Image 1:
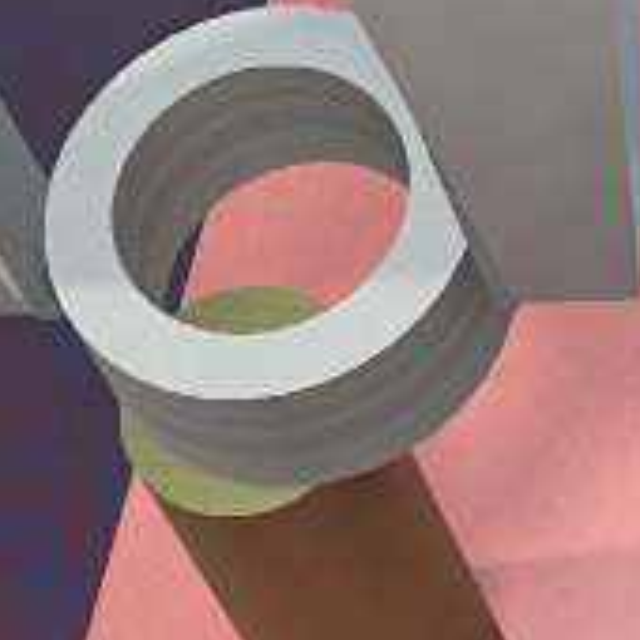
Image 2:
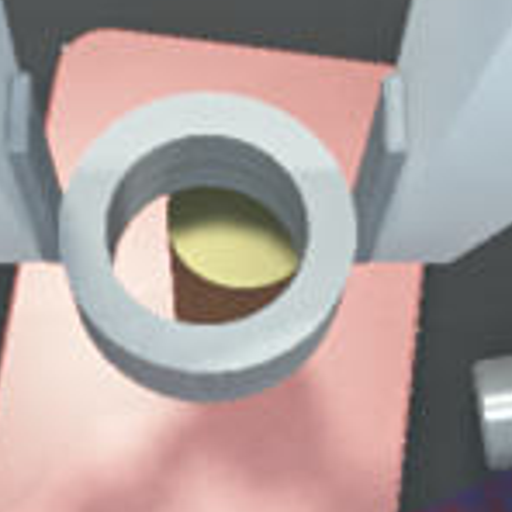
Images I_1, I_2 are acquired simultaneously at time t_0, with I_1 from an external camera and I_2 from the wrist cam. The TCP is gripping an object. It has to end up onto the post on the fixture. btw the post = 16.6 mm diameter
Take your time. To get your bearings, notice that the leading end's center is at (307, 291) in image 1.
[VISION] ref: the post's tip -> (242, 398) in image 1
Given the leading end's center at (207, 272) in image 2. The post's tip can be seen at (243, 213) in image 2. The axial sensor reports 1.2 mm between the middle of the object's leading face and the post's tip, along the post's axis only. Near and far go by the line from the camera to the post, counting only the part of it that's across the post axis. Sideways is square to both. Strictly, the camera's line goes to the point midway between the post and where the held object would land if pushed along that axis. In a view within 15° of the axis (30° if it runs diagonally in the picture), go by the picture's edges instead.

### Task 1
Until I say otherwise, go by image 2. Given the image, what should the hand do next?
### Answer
Move the object 3.6 mm right and 7.2 mm away from the camera. Then push it straight on.
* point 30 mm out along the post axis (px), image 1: (114, 168)
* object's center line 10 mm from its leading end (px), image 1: (269, 216)
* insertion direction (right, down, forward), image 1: [0.28, 0.54, 0.79]
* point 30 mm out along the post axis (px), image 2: (253, 77)
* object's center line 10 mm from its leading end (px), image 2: (207, 237)
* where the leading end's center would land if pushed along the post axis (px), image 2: (207, 276)
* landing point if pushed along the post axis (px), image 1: (311, 300)
